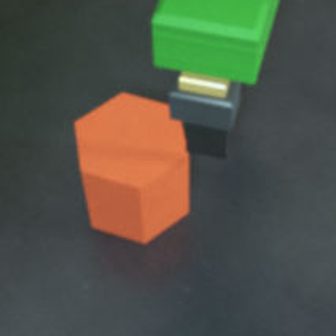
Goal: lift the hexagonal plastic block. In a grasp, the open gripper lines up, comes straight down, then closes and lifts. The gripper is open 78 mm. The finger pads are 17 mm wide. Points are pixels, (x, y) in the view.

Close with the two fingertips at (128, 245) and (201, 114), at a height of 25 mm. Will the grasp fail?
No
